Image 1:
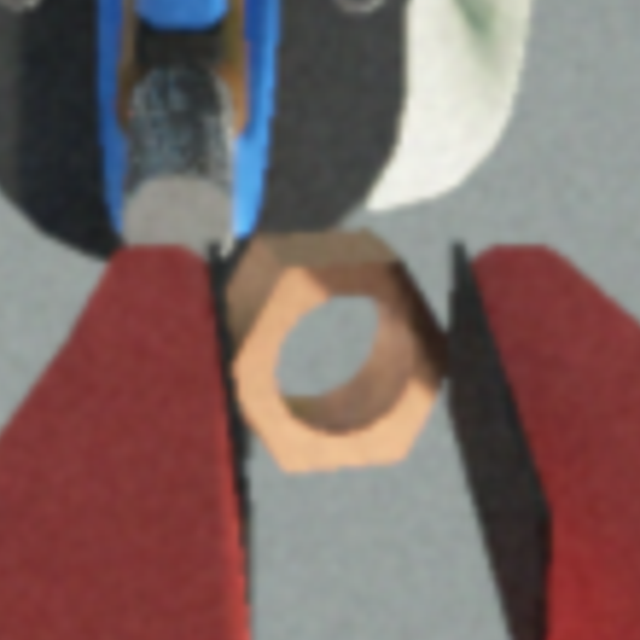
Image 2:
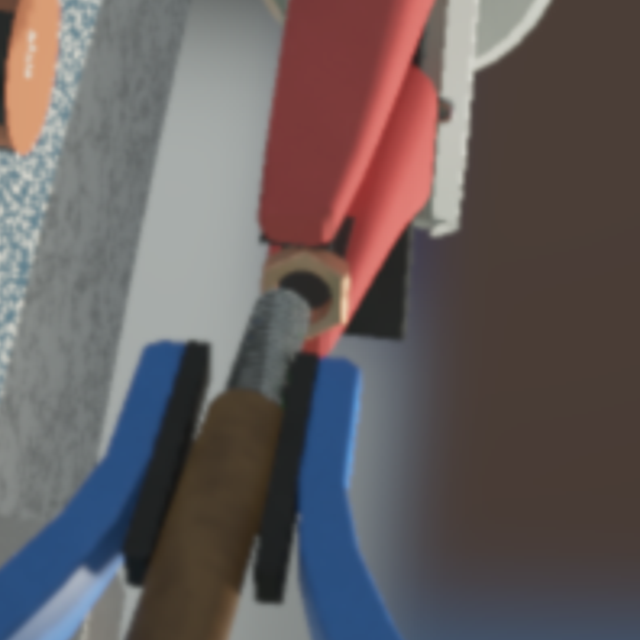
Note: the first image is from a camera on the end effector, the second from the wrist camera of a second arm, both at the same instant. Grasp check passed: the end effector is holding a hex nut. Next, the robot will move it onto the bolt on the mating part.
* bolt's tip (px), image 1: x=178, y=226
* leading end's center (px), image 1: x=310, y=328
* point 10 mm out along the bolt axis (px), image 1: x=176, y=307
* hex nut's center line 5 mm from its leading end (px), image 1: x=344, y=365
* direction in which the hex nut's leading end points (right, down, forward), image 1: [-0.24, -0.18, 0.96]
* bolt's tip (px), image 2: x=281, y=311
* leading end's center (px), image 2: x=302, y=297
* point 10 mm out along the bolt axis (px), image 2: x=298, y=258
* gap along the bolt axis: 11.6 mm
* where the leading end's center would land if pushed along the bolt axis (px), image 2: x=284, y=359
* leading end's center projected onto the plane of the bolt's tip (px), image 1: x=302, y=233

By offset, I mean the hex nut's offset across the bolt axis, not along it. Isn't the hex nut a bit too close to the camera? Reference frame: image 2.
No

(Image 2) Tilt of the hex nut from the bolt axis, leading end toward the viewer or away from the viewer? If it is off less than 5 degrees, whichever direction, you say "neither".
toward

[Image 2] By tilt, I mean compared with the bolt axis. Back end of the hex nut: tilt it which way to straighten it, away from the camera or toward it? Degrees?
Toward the camera, 17°

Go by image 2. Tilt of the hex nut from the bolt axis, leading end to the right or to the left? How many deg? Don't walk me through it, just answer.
right, 1 degree
